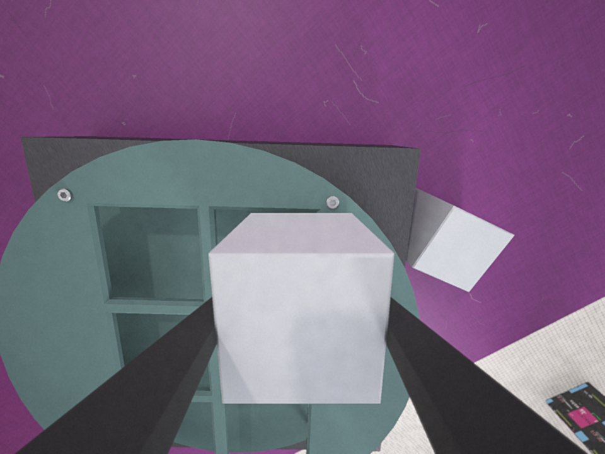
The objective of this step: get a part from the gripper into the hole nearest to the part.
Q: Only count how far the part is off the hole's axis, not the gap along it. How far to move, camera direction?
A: 4.5 mm away from the camera.
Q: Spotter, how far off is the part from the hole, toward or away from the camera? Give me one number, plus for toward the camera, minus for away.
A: +4.5 mm
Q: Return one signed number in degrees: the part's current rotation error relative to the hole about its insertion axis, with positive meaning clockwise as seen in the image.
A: -2
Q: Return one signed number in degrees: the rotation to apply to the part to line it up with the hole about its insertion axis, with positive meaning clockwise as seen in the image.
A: 2
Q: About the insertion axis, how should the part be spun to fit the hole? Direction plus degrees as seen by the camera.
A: CW 2°
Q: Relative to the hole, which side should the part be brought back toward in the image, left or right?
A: Left
